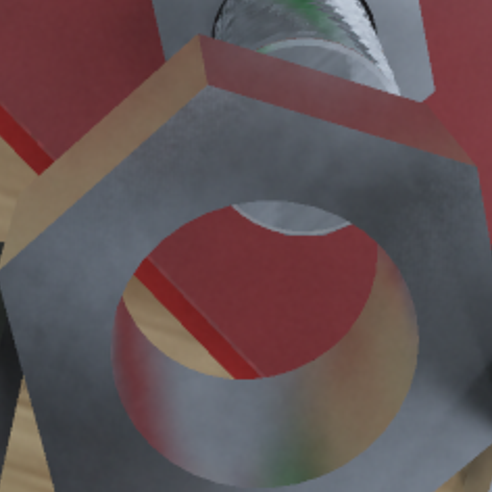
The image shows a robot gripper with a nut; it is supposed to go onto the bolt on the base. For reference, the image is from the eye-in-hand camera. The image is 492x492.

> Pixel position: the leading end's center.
(247, 258)

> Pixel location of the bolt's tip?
(304, 140)

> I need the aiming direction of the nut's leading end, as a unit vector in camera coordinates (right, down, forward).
[-0.07, -0.23, 0.97]

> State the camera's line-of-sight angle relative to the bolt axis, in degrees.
16°

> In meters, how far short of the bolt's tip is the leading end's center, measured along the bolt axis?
0.022 m

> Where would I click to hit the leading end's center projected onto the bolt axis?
(312, 218)

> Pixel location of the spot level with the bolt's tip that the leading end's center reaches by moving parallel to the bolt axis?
(250, 173)

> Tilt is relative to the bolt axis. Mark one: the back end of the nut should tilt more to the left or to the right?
left

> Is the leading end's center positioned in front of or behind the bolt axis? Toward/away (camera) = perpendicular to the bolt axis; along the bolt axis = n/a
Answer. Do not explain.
behind

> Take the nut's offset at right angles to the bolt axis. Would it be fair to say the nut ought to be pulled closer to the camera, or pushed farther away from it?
pulled

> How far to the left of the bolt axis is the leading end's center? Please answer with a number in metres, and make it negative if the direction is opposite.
0.005

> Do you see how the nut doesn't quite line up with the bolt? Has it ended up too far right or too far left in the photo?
It's ended up too far left.
